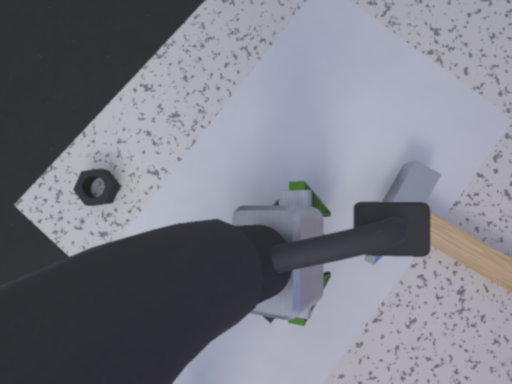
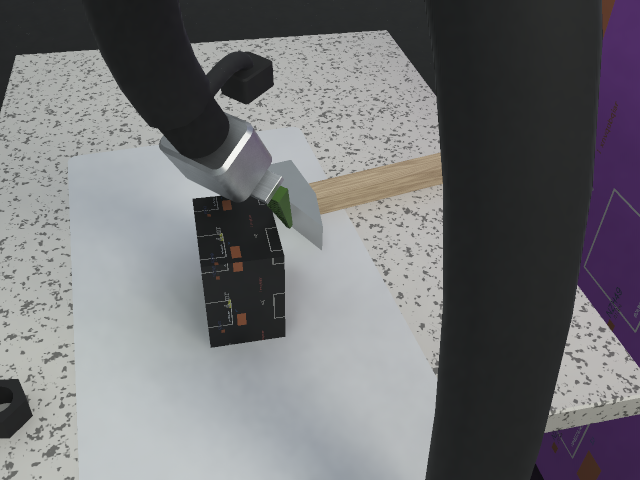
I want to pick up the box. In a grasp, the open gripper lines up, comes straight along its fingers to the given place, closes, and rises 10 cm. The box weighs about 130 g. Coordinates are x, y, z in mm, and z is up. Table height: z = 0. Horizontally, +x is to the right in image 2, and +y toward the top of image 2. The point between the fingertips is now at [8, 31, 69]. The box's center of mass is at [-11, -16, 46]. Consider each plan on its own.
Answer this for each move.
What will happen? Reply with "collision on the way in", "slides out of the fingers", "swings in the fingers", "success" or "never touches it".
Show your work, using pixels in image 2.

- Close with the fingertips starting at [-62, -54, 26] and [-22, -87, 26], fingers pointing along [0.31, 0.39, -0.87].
Open fingertips: [175, 316] and [218, 346]
Their height above the table: 26 mm
Way in: clear.
Between the pads: nothing. They close 9 mm to the side of it.
Answer: never touches it

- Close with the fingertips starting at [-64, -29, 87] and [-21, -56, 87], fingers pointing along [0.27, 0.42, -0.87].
Open fingertips: [169, 241] and [219, 265]
Their height above the table: 87 mm
Way in: a finger hits the box at [217, 265].
Answer: collision on the way in
